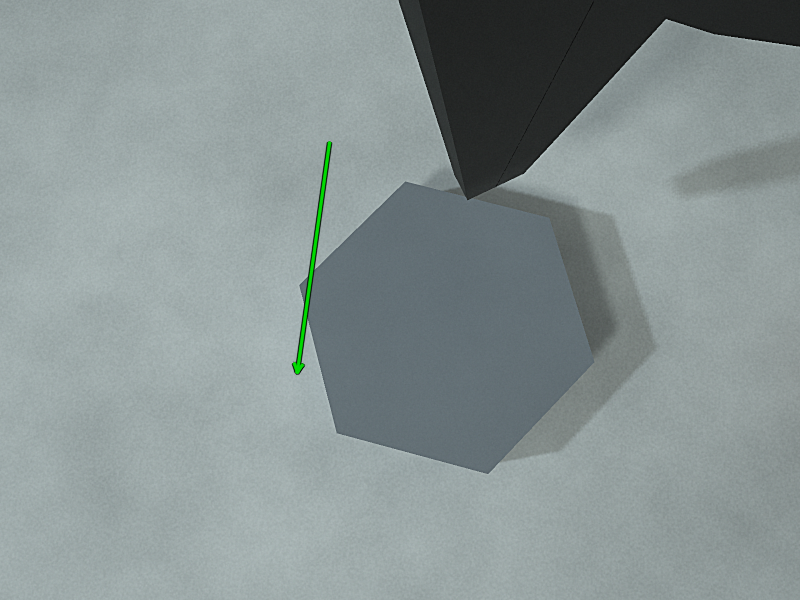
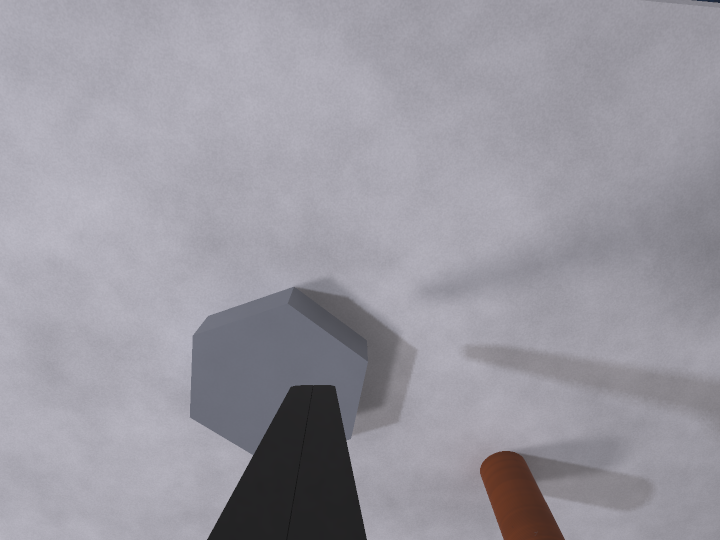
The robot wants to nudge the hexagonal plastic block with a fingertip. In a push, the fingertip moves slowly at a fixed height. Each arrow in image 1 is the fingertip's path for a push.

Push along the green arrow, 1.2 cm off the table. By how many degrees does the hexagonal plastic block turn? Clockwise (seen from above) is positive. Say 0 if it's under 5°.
-25
